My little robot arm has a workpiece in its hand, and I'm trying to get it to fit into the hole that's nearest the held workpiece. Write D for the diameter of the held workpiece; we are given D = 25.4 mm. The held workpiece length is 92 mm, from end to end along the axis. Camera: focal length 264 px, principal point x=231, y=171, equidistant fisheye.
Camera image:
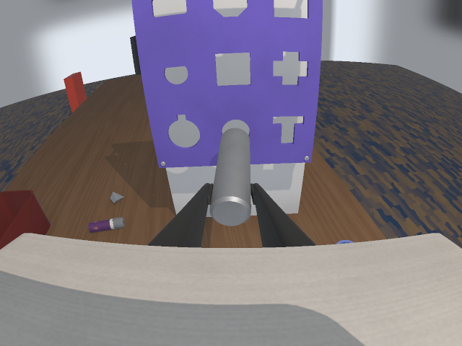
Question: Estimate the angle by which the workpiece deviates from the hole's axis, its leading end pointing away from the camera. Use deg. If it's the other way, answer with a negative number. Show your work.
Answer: If it were straight, the workpiece would be seen about 27° from end-on
It's seen about 29° from end-on
Its tail end leans 29 - 27 = 2° away from the camera, so its leading end points toward the camera
So: -2

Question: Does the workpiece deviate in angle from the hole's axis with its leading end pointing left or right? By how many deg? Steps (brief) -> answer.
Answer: Leading end at x=235, y=139
50 mm back along its center line: x=233, y=172
If it were straight, that would be at x=236, y=170
The difference has a component of 3.2 px left
At about 1.38 px/mm, that's 3.2 / 1.38 = 2.3 mm
Its tail end leans asin(2.3 / 50) = 3° that way, so its leading end points right
So: 3° right

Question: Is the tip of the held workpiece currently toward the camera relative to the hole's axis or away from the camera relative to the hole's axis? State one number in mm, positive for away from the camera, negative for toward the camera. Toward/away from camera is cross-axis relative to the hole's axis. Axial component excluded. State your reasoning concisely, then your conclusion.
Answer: Leading end at x=235, y=139, hole at x=235, y=132
Gap along the axis ≈ 16.2 mm
Pushed straight in, it lands at x=235, y=131
Its miss has a component of 0.5 px toward the camera
Scale that way ≈ 0.96 px/mm
Offset = 0.5 / 0.96 = 0.5 mm
So: -0.5

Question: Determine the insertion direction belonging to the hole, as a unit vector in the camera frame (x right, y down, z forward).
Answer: [0.00, -0.56, 0.83]
